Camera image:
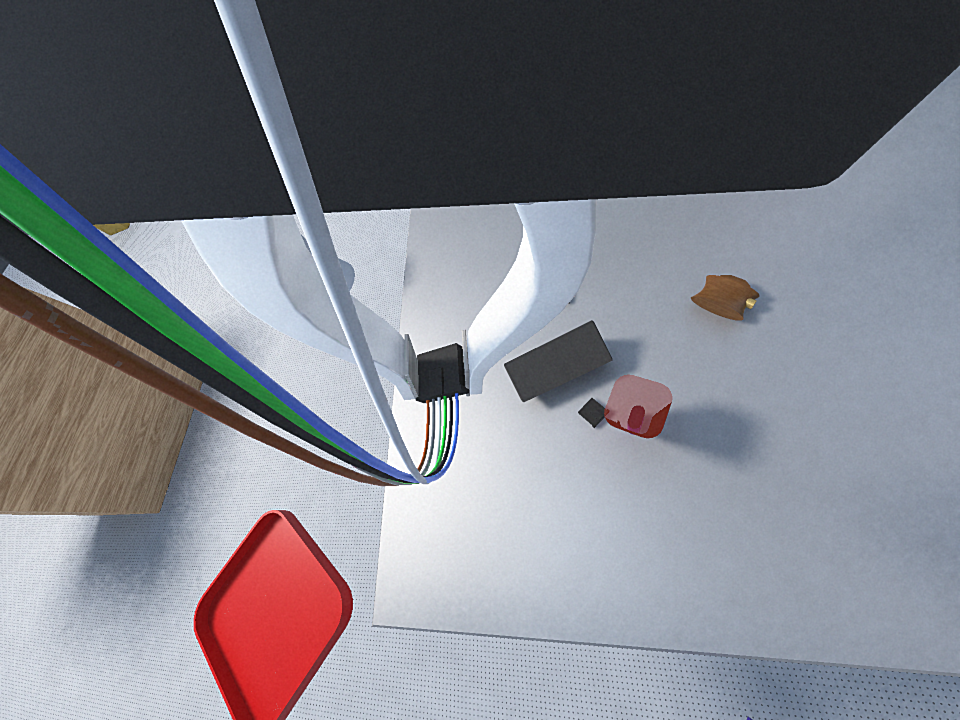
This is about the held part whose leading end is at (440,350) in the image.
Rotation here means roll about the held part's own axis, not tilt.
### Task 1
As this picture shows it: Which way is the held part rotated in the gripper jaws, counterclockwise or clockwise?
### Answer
counterclockwise
